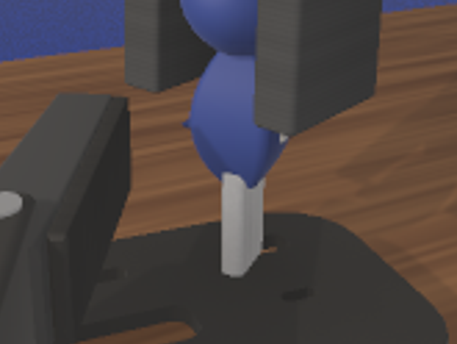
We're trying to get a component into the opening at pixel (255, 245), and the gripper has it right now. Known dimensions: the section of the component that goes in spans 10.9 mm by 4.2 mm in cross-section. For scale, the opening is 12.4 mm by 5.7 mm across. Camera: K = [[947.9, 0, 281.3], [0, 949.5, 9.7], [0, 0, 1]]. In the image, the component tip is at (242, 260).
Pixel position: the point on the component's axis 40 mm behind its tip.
(246, 49)
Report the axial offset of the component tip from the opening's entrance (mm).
0.3 mm
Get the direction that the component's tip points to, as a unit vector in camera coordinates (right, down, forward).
[-0.03, 0.96, 0.29]
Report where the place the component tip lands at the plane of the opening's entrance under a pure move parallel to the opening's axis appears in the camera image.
(242, 262)
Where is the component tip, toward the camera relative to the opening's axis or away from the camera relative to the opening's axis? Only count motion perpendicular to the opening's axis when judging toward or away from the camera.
Toward
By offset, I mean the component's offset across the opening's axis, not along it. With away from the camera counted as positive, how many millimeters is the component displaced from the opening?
-6.1 mm
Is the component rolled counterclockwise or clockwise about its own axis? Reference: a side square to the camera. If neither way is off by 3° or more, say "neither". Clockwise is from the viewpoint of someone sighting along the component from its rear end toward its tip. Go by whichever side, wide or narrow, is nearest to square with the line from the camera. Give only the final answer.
Clockwise
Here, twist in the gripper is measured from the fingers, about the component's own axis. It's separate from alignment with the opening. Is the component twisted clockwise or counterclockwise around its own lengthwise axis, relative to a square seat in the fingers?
Counterclockwise
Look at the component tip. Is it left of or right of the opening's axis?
Left
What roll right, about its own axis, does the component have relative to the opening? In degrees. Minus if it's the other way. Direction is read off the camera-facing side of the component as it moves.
44
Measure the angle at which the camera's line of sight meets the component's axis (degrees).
59°
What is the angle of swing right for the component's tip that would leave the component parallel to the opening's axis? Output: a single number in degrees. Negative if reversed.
-1
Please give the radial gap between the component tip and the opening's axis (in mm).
6.5 mm
